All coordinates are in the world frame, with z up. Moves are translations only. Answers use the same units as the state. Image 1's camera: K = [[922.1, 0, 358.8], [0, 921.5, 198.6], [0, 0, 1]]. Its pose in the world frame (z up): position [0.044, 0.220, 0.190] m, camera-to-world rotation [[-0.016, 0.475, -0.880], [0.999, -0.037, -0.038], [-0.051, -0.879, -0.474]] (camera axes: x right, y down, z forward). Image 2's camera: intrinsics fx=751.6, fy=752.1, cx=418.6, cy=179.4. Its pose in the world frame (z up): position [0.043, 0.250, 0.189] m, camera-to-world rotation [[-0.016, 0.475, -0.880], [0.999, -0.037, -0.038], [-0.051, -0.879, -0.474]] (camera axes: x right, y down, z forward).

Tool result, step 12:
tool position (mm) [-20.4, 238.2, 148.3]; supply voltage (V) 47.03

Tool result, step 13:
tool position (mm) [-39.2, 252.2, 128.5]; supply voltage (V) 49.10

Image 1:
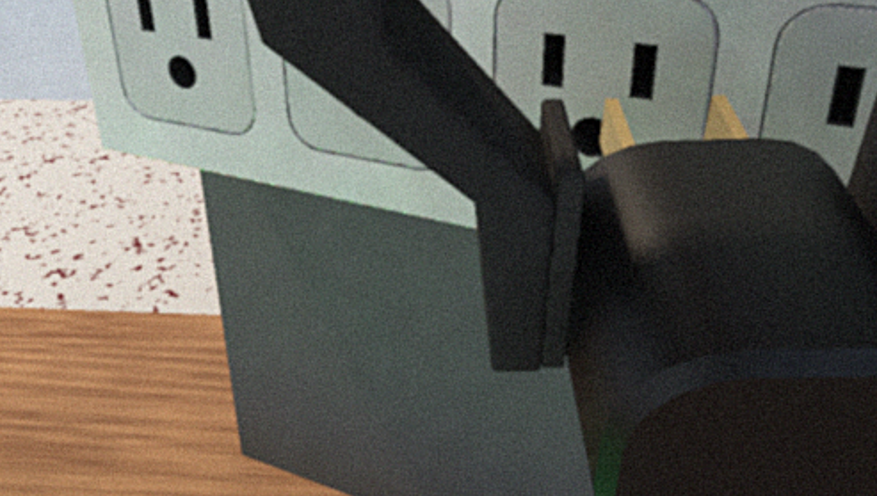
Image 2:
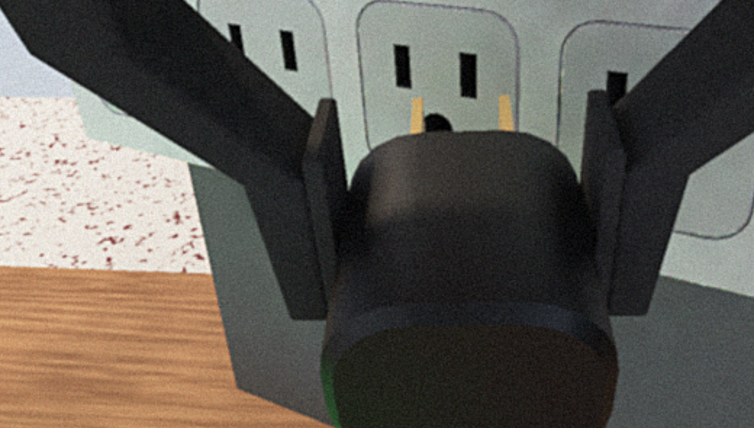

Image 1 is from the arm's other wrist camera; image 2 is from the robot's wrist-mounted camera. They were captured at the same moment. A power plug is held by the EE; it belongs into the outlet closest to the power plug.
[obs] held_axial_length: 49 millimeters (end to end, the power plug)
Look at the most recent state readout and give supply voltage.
49.10 V

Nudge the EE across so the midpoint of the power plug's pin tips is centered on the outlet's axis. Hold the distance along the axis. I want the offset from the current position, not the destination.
[-5.3, -10.2, 0.2]
